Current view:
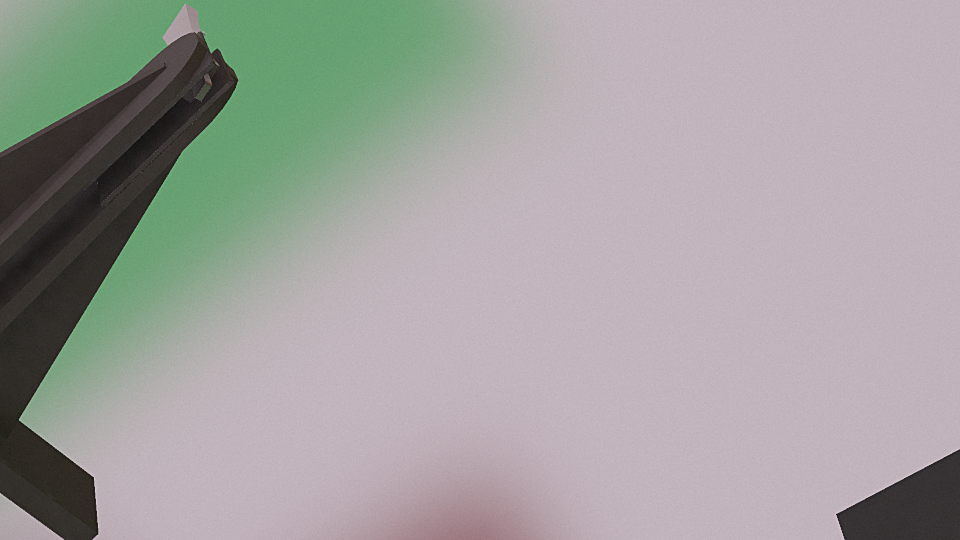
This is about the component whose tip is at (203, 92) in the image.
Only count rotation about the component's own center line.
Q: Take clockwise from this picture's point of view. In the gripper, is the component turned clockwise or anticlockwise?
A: anticlockwise

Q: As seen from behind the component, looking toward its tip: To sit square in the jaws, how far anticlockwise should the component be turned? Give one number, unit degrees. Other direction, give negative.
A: 12
